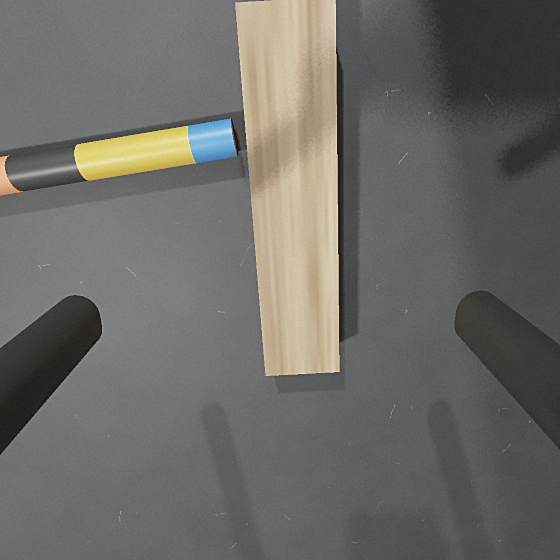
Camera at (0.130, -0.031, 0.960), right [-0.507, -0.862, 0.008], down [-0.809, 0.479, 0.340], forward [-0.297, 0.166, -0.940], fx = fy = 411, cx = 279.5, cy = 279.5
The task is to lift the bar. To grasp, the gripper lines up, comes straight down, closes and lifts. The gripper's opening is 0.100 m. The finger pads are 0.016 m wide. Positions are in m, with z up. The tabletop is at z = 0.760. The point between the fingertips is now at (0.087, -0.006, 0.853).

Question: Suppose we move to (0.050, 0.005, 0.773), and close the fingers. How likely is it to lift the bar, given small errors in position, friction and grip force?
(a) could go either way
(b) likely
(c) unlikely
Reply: b

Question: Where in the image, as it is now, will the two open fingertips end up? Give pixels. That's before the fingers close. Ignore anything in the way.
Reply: (197, 316) and (396, 314)

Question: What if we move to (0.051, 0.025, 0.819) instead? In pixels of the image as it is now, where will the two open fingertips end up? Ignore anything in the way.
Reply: (132, 385) and (380, 382)
